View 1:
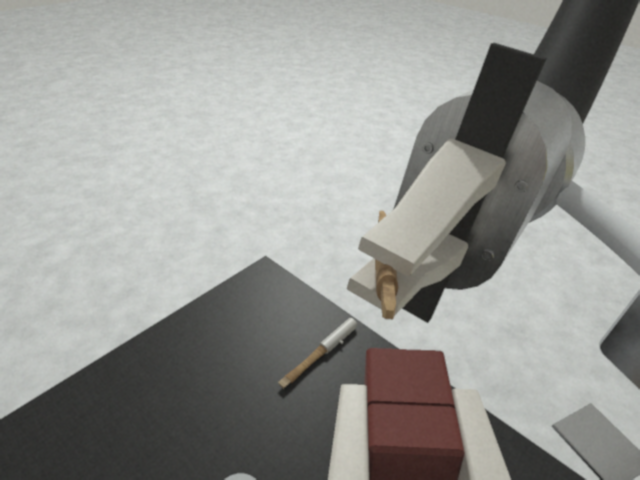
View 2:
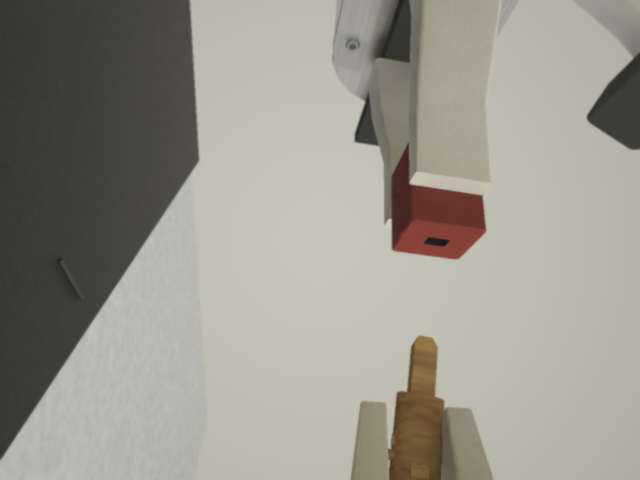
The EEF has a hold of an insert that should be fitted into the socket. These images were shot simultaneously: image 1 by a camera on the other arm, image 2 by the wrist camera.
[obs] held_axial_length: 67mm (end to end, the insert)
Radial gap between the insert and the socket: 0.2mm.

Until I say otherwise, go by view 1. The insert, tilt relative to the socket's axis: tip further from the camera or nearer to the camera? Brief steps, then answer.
Tip at [389, 314]
50 mm back along its center line: [382, 233]
If it were straight, that would be at [381, 220]
The difference has a component of 12.8 px further from the camera
At about 2.33 px/mm, that's 12.8 / 2.33 = 5.5 mm
Its tail end leans asin(5.5 / 50) = 6° that way, so its tip points nearer to the camera
So: nearer
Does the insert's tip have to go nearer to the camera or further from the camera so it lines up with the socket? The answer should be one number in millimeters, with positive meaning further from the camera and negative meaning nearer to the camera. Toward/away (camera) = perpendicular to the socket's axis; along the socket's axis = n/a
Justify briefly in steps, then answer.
View 1: tip at [389, 314], socket at [401, 376]
View 2: tip at [424, 337], socket at [436, 242]
Let g be the gap along the axis, d the offset away from view 1's camera, and s the offset to the right in view 1
s ≈ -1.6 mm
In view 1 it looks 16.3 mm out along the axis: 0.76 g - 0.65 d - 0.01 s = 16.3
In view 2 it looks -3.4 mm across the axis (right is positive): -0.87 d + 0.5 s = -3.4
Solving: g = 24.0 mm, d = 3.0 mm
So: -3.0
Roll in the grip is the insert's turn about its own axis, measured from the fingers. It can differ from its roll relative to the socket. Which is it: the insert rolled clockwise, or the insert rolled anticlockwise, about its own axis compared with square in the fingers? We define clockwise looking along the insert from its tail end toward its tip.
clockwise
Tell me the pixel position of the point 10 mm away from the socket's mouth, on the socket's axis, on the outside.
[398, 344]
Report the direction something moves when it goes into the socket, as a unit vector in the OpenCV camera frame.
[-0.06, 0.55, -0.83]
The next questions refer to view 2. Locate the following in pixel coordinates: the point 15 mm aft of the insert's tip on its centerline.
[419, 407]
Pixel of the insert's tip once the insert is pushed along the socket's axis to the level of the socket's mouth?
[422, 242]
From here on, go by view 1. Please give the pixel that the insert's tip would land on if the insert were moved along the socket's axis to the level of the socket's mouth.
[395, 386]
